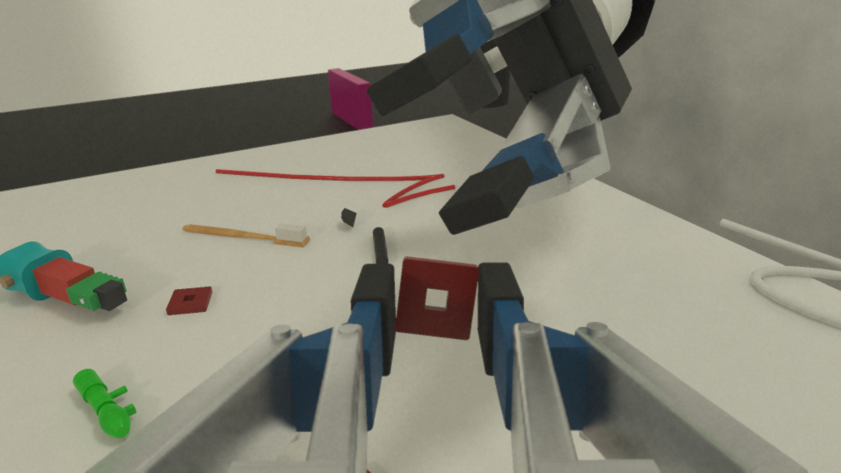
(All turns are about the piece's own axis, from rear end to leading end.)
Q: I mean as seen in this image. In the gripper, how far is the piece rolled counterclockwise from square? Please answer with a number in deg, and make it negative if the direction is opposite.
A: -8
